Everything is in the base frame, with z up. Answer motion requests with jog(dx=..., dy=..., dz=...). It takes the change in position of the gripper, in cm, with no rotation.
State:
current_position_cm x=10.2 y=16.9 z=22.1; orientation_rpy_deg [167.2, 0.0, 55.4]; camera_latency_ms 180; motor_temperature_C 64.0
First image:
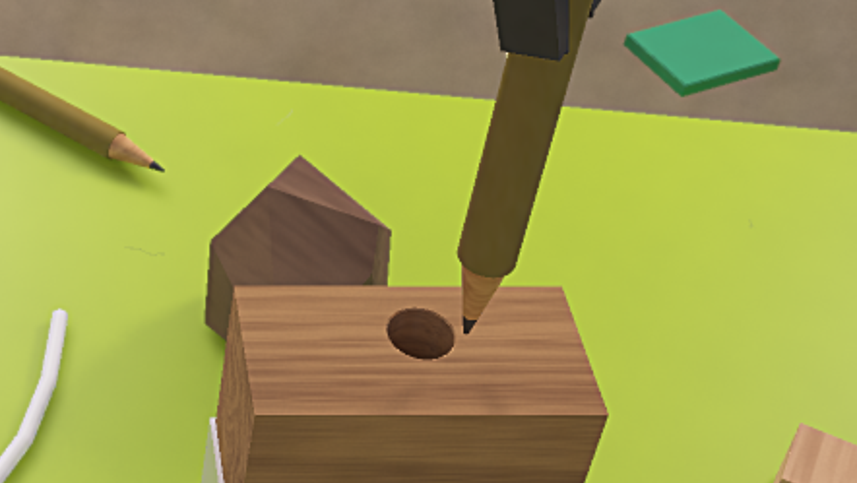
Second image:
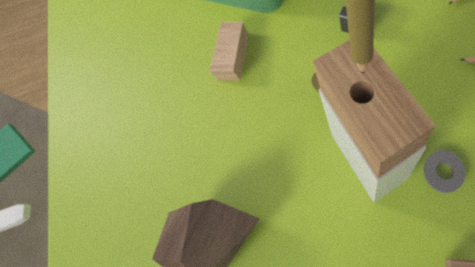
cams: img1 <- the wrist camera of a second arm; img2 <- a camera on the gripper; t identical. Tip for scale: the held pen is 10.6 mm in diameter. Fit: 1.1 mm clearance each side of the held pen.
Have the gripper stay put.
jog(dx=0.0, dy=0.0, dz=0.0)

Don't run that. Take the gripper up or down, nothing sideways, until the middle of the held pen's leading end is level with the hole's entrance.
jog(dx=0.0, dy=0.0, dz=-0.5)
